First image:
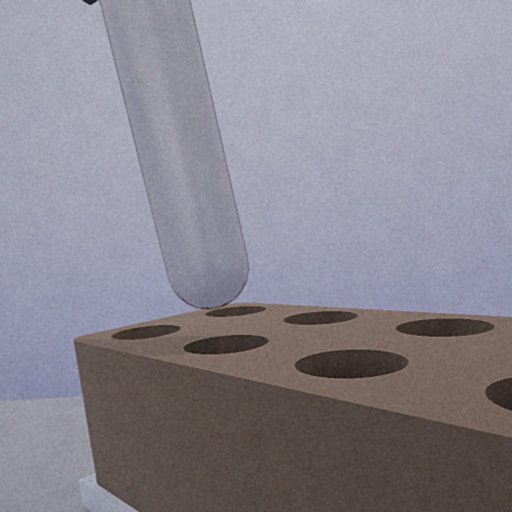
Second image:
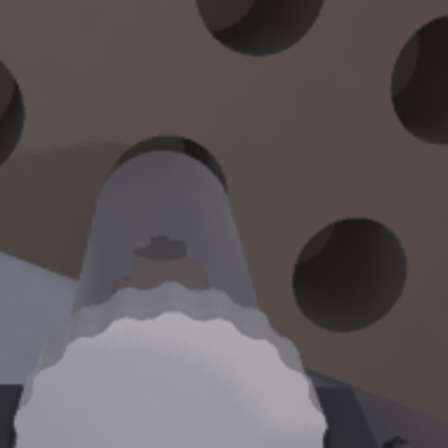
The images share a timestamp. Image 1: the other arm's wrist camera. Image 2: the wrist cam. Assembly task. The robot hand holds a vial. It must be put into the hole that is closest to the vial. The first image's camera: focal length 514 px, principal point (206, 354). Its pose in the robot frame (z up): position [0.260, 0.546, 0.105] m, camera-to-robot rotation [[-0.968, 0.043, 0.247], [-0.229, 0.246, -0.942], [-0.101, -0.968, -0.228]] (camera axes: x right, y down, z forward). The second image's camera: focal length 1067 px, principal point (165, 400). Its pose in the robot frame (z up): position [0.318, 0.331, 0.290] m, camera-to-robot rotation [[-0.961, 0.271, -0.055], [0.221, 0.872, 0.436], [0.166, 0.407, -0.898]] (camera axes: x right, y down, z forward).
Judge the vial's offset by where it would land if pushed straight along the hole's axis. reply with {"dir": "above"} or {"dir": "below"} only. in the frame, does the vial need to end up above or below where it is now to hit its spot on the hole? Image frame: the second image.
{"dir": "below"}
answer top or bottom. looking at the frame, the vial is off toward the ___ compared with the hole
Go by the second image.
top
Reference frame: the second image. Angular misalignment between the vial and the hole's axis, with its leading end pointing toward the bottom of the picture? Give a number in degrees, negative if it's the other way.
+1
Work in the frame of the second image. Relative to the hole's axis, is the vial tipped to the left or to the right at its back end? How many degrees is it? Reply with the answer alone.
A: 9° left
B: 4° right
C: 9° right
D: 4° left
A
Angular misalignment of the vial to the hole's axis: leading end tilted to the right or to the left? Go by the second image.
Right
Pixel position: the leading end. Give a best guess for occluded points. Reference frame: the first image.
(217, 307)
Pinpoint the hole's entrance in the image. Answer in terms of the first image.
(225, 343)
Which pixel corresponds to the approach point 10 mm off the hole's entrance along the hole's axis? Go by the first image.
(222, 312)
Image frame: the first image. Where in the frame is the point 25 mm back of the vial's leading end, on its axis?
(198, 228)
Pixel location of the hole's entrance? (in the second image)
(165, 199)
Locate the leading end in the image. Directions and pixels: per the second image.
(162, 205)
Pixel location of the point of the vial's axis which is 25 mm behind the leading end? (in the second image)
(163, 236)
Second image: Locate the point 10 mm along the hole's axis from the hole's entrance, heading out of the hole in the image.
(174, 211)
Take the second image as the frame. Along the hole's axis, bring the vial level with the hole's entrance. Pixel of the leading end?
(153, 192)
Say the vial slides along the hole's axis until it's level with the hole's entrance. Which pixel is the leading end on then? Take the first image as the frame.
(220, 342)
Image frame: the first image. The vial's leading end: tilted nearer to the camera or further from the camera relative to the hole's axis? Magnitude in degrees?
5° nearer
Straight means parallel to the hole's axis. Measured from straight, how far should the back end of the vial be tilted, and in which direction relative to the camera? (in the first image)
5°, toward the camera
